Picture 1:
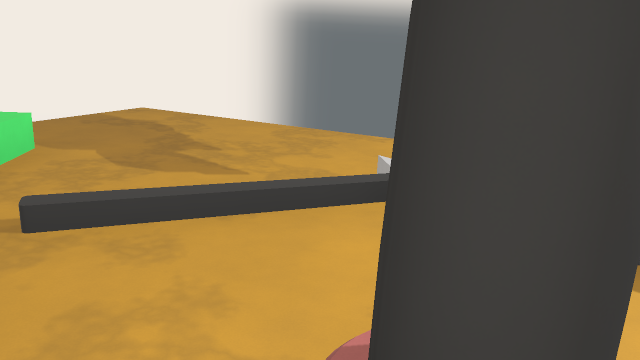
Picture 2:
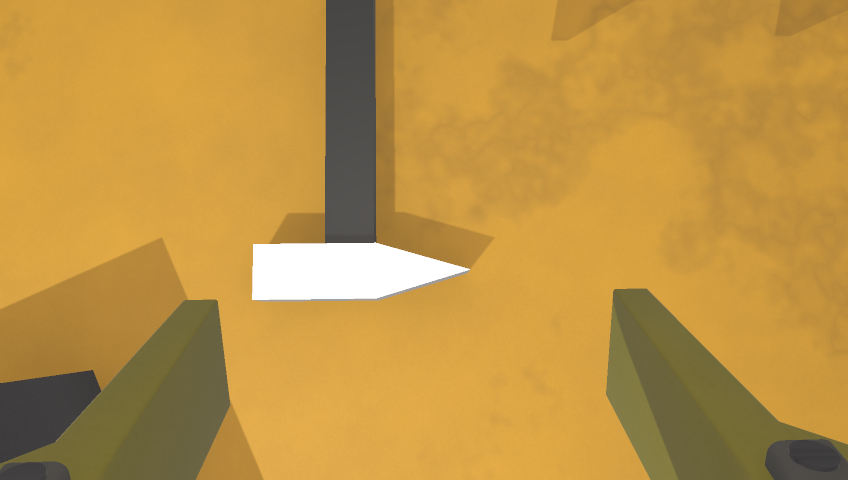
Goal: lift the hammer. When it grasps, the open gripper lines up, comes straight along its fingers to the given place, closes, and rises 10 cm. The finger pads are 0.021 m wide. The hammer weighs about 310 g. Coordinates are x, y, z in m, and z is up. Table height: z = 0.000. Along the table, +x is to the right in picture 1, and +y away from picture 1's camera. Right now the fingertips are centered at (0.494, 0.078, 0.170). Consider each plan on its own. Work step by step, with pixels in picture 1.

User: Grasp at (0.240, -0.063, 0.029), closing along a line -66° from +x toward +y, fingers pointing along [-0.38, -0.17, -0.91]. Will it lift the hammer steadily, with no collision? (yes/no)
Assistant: Open fingertips: (25, 164) and (11, 196)
Their height above the table: 0.029 m
Way in: clear.
Between the pads: nothing. They close 0.009 m short of it.
Answer: no

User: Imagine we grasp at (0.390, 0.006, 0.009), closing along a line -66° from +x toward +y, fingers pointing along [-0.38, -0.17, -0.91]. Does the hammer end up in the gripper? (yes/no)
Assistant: Open fingertips: (274, 179) and (308, 207)
Their height above the table: 0.009 m
Way in: clear.
The fingers overlap it by 0.013 m from their tips.
Width at the pads: 0.020 m
Once gripped, the pads press on it head-on.
Weight: about 310 g
Center of mass: (385, 185)
The pads can hold that.
Answer: yes
